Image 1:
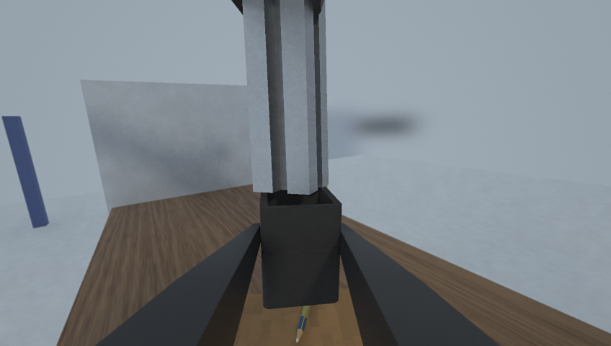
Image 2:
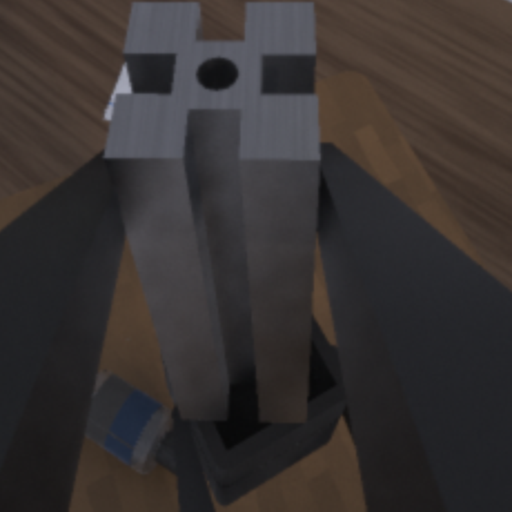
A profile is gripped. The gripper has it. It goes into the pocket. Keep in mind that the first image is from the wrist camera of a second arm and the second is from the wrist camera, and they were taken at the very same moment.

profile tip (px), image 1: (293, 187)
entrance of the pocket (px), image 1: (297, 195)
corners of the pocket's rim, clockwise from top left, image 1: (267, 188), (320, 187), (334, 203), (267, 206)
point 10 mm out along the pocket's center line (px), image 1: (297, 177)
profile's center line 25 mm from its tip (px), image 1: (291, 139)
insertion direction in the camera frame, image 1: [0.00, 0.98, 0.21]
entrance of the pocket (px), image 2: (252, 356)
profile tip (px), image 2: (245, 356)
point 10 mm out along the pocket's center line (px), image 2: (253, 344)
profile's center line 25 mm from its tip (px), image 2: (241, 315)
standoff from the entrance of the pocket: 4.4 mm
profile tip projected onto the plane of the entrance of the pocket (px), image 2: (245, 361)
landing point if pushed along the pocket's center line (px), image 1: (293, 195)
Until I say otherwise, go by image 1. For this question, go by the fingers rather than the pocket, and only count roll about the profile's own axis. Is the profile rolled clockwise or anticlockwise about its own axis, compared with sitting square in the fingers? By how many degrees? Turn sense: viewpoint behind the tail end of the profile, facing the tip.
3 deg clockwise
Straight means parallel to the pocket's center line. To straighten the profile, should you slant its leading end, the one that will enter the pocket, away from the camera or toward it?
away
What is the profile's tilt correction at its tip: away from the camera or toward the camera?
The tip needs 5° away from the camera.
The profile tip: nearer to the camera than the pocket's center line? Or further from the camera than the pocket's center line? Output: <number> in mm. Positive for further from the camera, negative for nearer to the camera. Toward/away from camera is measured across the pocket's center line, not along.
-0.4
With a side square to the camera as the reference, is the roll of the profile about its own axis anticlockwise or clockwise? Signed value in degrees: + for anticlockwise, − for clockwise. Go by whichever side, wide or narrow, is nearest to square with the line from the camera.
-25
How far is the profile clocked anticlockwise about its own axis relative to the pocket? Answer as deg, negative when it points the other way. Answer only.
-30
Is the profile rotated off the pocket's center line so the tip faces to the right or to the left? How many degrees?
2 deg right
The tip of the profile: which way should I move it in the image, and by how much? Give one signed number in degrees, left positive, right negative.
2°
